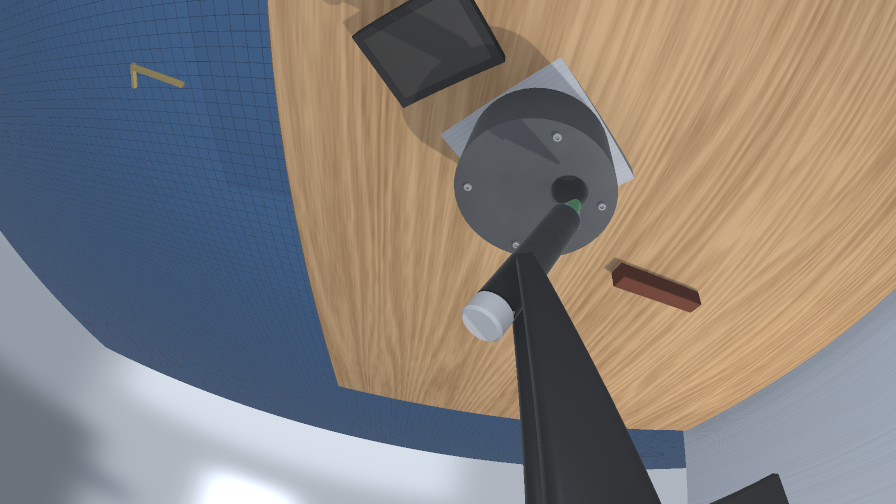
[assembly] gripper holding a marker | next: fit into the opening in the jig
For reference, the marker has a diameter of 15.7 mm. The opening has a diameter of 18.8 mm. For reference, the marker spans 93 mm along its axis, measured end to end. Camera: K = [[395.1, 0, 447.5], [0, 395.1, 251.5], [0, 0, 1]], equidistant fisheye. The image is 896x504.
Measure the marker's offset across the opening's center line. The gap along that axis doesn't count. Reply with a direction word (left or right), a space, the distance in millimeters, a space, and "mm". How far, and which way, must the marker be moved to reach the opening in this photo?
left 5.6 mm

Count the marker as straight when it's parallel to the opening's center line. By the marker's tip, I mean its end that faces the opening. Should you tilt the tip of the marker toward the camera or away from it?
toward

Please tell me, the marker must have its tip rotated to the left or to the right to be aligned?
To the left.

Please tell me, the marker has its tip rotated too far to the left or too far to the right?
Too far to the right.

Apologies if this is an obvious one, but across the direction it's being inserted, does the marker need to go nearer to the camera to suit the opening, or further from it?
further

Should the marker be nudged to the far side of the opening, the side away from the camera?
Yes
